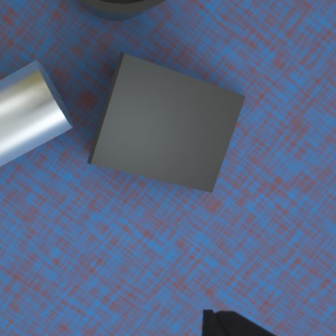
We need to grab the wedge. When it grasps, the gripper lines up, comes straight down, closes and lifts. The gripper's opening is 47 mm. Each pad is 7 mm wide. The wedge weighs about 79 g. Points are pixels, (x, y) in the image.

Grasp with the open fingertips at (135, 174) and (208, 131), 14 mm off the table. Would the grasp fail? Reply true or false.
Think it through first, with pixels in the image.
Way in: a finger hits the wedge at (132, 173).
Answer: true
